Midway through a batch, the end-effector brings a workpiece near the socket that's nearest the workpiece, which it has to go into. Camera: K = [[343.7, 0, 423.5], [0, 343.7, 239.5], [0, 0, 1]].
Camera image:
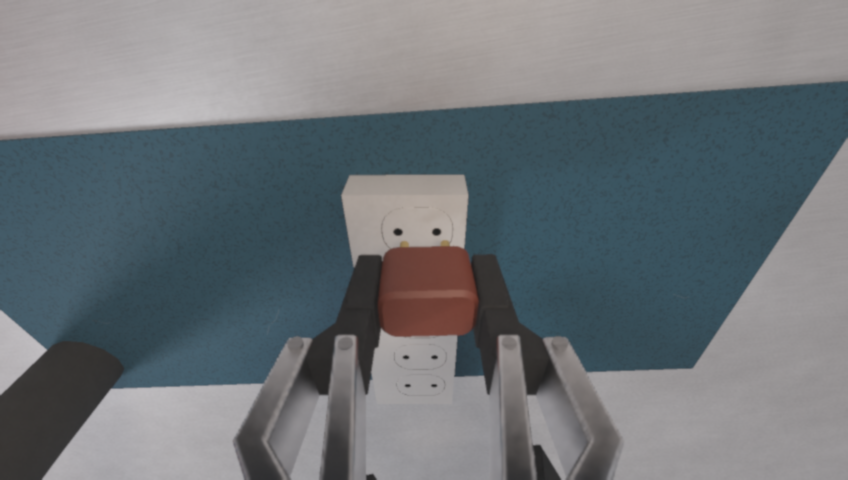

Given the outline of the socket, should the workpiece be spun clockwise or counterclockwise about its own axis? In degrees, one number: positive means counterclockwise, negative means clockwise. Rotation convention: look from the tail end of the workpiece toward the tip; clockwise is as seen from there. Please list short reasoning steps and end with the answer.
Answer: Across its tip, its midline runs from (400, 243) to (449, 242)
Matched to the socket, that would run from (400, 243) to (449, 242)
So it's rolled about 0°
Answer: 0
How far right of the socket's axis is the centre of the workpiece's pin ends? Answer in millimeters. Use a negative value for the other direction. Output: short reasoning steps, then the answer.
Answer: Tip at (424, 243), socket at (417, 232)
Gap along the axis ≈ 9.1 mm
Pushed straight in, it lands at (424, 232)
Its miss has a component of 7.4 px right
Scale that way ≈ 2.04 px/mm
Offset = 7.4 / 2.04 = 3.6 mm
Answer: 3.6
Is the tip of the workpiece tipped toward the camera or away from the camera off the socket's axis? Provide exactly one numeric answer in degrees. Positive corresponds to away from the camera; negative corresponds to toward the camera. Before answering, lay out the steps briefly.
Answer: If it were straight, the workpiece would be seen about 37° from end-on
It's seen about 36° from end-on
Its tail end leans 37 - 36 = 1° toward the camera, so its tip points away from the camera
Answer: 1
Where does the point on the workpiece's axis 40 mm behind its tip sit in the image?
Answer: (427, 305)
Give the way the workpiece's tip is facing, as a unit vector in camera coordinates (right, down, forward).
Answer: [-0.03, -0.58, 0.82]
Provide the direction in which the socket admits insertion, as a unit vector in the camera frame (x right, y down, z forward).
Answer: [0.00, -0.59, 0.81]
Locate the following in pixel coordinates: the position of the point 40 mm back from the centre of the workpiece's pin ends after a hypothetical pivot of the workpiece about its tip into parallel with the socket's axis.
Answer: (424, 307)
